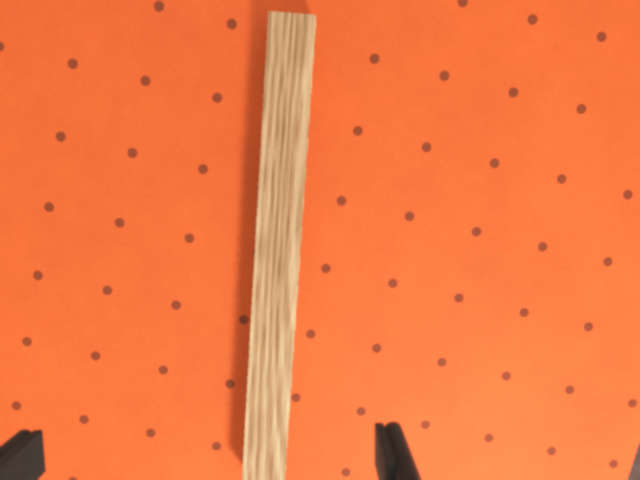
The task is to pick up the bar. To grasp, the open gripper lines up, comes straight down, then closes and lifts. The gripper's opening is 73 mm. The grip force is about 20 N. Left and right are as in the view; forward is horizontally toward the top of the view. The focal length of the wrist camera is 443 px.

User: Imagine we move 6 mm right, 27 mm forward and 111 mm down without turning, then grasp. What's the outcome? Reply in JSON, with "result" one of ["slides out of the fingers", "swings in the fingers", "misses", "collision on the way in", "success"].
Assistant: {"result": "success"}

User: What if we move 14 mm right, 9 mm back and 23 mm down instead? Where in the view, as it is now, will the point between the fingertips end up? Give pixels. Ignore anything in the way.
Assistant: [281, 427]
